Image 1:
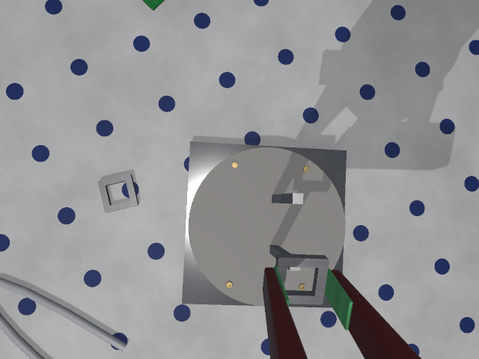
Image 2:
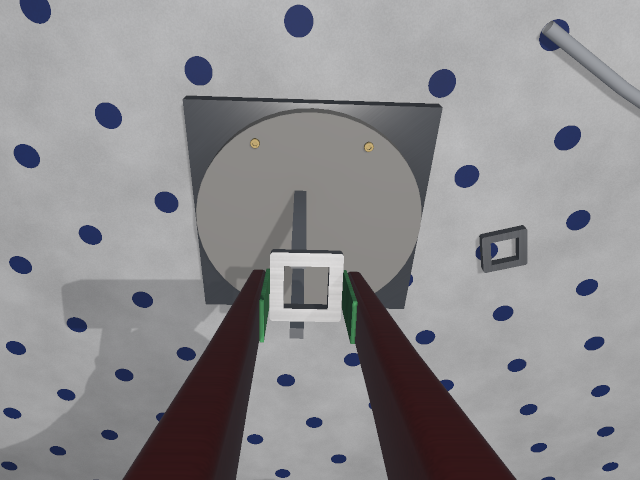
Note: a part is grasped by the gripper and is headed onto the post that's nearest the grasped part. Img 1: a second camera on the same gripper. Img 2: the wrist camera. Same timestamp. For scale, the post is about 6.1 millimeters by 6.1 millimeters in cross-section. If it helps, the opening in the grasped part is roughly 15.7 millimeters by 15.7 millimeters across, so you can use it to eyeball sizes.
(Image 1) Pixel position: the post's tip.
(295, 265)
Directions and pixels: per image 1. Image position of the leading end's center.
(298, 276)
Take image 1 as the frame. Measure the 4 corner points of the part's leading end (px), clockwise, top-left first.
(276, 253), (326, 255), (319, 299), (272, 297)
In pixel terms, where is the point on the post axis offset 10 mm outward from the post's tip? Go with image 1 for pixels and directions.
(300, 268)
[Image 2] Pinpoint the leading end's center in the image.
(305, 283)
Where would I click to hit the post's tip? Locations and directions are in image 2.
(298, 262)
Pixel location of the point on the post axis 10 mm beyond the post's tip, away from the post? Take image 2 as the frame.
(298, 276)
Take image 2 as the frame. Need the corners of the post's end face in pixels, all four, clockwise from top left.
(290, 255), (306, 255), (306, 268), (290, 268)
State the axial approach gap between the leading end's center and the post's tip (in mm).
17.6 mm
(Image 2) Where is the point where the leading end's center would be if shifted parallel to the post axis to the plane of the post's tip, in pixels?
(305, 256)
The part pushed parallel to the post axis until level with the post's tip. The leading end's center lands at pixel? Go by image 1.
(290, 269)
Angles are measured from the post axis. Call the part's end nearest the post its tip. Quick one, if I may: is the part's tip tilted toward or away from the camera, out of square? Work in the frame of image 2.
Away
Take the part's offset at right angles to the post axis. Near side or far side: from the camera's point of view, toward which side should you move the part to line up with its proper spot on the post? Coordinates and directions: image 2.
Far side
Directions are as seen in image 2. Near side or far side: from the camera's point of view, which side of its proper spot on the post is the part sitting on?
Near side
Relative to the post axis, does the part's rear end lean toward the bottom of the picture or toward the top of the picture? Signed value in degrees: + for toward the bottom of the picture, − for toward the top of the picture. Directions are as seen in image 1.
+17
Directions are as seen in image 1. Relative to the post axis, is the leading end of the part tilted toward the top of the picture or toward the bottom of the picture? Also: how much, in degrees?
Up, 17°
